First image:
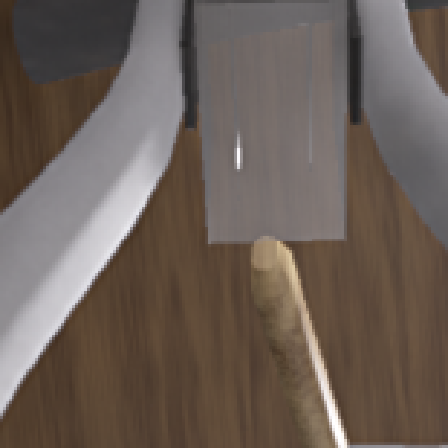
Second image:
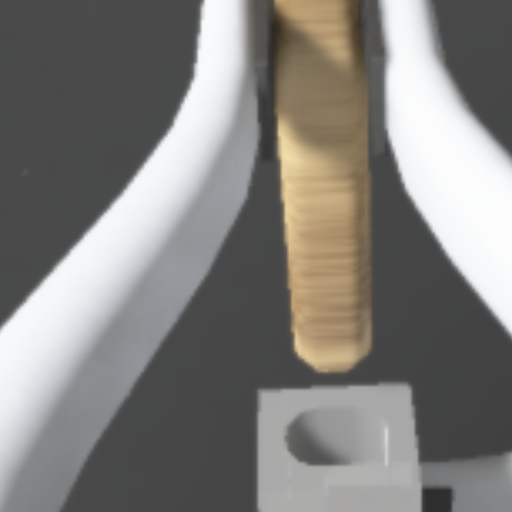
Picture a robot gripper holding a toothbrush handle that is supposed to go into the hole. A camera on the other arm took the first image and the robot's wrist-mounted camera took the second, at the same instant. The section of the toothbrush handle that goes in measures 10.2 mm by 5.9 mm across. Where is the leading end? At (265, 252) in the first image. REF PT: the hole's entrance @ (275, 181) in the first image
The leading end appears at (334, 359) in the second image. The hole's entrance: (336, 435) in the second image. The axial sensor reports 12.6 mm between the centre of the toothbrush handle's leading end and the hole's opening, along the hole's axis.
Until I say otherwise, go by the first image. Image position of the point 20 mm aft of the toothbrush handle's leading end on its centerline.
(295, 351)
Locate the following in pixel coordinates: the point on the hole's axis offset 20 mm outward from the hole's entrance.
(278, 290)
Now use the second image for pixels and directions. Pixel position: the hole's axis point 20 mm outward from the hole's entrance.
(331, 327)
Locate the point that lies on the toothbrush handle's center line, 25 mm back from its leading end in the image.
(328, 242)
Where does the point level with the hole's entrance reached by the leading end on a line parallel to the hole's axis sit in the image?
(337, 426)
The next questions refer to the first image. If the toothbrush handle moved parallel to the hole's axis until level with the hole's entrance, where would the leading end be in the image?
(263, 182)
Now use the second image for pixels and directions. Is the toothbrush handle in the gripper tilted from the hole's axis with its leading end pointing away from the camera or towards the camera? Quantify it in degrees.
11.2° away
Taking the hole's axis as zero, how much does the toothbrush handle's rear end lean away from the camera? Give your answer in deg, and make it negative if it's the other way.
-11.2
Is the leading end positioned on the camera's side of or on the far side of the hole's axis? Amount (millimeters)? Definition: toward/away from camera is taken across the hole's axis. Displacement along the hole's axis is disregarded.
2 mm to the far side
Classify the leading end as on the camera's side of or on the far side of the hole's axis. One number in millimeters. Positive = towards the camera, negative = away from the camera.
-2
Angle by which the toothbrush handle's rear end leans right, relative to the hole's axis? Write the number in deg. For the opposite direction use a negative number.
0.0
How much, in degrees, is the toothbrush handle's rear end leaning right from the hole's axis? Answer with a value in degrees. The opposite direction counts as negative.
0.0
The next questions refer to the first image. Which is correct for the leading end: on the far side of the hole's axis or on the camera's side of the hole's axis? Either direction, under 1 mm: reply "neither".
neither
